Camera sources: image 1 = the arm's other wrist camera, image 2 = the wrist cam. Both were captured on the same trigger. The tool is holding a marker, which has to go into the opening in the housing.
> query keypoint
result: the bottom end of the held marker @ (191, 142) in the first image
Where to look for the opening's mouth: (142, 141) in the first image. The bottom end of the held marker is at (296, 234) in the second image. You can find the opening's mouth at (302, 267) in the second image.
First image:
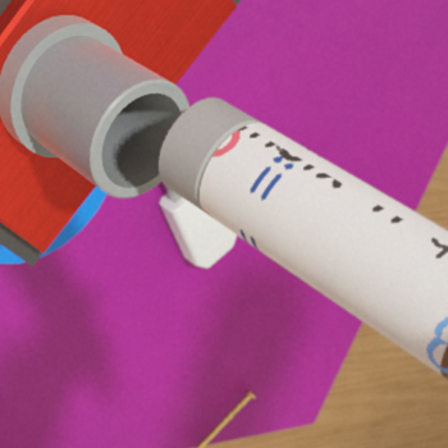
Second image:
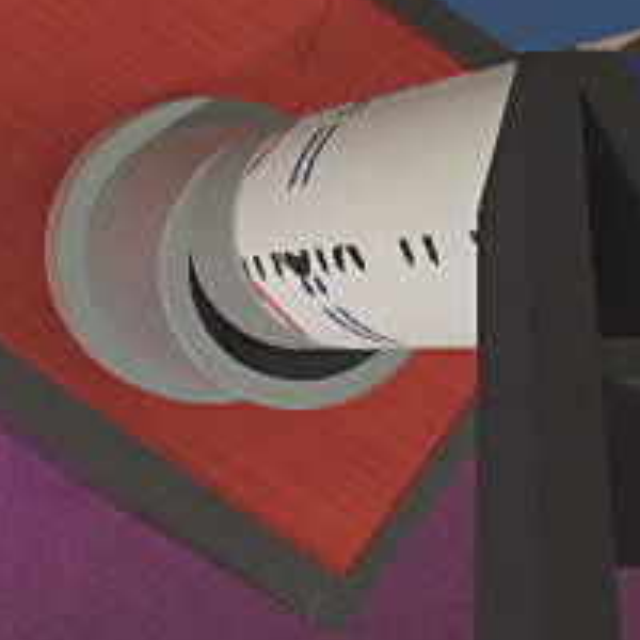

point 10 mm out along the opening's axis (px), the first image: (180, 166)
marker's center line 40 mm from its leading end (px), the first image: (391, 269)
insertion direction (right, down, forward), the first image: [-0.52, -0.56, 0.64]
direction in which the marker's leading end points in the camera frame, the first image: [-0.59, -0.58, 0.56]
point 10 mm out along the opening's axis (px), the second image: (350, 276)
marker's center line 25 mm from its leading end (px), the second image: (453, 214)
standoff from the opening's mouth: 8.4 mm
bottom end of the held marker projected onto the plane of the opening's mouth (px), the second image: (259, 229)
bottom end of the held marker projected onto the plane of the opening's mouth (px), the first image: (160, 122)
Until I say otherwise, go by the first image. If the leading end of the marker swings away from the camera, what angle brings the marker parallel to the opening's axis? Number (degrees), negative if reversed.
+6
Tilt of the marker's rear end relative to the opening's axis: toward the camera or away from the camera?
away
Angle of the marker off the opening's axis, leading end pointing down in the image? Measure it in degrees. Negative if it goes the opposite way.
0
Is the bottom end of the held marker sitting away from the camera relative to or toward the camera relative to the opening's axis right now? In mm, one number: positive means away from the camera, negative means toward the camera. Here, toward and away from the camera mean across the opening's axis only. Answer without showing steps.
+1.1
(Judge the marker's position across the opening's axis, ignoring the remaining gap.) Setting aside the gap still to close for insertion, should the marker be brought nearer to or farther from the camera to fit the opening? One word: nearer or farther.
nearer
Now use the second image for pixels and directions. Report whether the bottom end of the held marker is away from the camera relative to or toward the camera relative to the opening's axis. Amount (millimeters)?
toward, 3.6 mm
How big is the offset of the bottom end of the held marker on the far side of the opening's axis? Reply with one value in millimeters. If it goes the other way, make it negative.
-3.6
